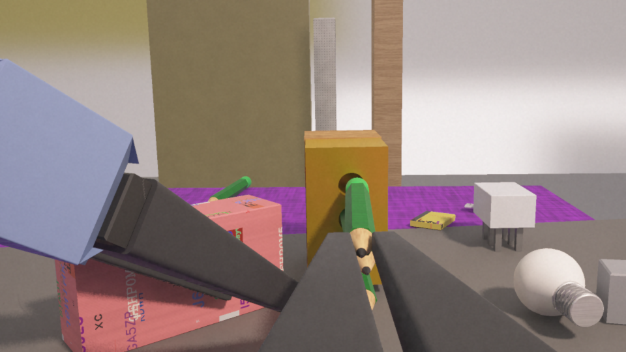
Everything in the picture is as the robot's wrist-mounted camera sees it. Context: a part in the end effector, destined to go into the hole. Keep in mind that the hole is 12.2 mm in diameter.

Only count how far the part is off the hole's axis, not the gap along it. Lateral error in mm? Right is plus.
2.2 mm
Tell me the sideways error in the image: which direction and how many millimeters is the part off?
Right, 2.2 mm
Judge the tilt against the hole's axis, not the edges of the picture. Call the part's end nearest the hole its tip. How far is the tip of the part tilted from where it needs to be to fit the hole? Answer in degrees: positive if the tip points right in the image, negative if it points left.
+3.9°
